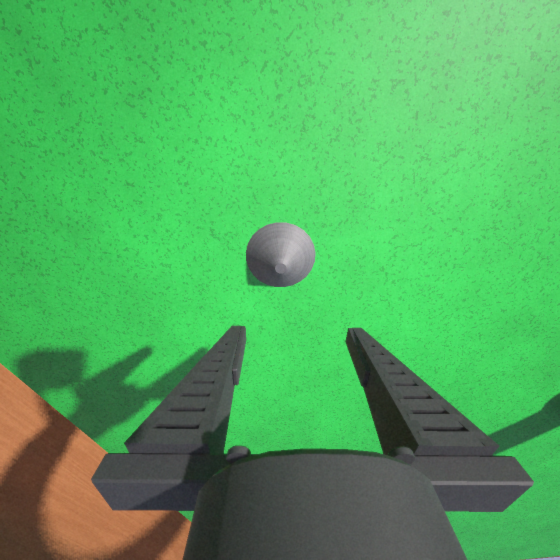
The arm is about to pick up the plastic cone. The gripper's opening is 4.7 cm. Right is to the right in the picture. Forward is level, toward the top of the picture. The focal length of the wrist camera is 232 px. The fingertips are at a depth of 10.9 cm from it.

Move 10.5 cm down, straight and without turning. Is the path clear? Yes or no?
No

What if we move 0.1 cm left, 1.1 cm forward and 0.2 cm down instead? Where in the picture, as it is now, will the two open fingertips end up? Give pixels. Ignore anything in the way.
[243, 312] and [346, 314]
